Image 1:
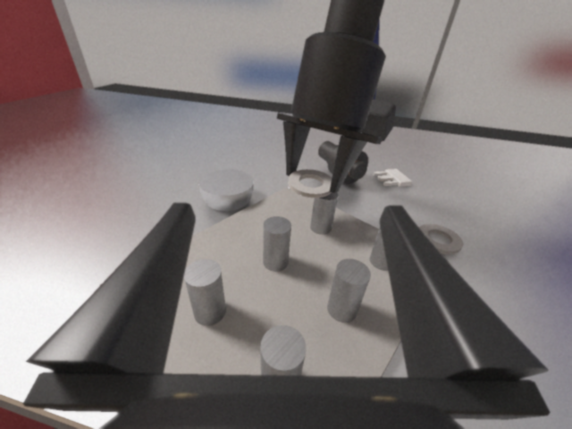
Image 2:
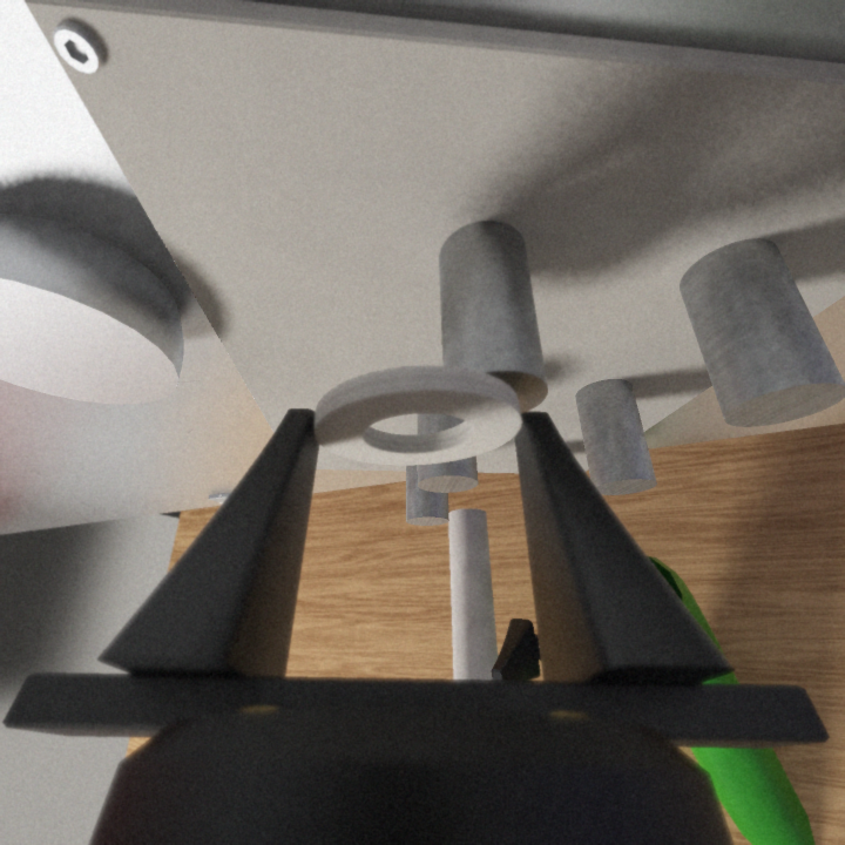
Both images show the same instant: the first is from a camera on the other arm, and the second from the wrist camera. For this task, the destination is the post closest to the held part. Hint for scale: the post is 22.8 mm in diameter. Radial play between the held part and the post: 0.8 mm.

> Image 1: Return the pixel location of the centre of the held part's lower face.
(310, 184)
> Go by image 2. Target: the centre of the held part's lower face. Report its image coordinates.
(417, 415)
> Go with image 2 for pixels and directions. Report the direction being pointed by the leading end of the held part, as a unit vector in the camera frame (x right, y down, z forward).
[-0.05, -0.93, 0.37]
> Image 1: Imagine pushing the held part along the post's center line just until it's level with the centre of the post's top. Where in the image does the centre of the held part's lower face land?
(310, 188)
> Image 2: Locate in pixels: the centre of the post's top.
(495, 397)
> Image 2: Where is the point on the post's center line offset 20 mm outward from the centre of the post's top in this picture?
(503, 484)
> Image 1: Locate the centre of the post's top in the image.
(326, 193)
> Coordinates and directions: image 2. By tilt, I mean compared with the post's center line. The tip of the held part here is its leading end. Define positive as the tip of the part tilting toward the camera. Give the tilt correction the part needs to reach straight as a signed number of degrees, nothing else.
-3
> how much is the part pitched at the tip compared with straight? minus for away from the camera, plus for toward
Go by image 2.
+3°
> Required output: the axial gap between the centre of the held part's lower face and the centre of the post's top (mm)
4 mm
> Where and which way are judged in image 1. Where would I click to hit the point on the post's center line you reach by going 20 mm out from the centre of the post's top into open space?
(329, 175)
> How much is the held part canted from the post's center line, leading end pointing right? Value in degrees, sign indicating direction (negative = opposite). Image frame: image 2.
-2
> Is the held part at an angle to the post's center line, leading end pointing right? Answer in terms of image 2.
No
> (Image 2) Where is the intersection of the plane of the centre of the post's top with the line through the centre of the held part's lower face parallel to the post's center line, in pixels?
(417, 401)
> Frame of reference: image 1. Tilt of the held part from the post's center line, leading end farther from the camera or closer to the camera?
Farther
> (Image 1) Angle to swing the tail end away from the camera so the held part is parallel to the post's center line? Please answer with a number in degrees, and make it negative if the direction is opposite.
3
